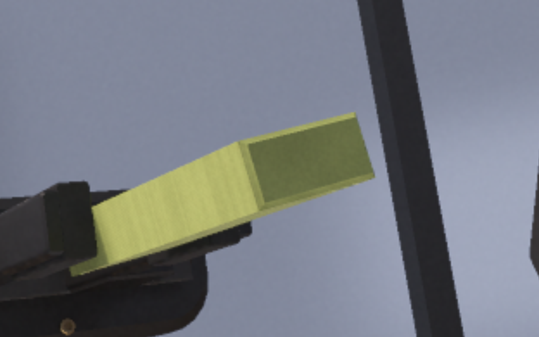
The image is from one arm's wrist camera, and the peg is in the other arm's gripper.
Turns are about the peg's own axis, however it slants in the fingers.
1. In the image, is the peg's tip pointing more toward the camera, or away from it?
Toward
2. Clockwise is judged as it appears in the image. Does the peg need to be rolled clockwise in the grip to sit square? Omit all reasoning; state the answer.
Yes
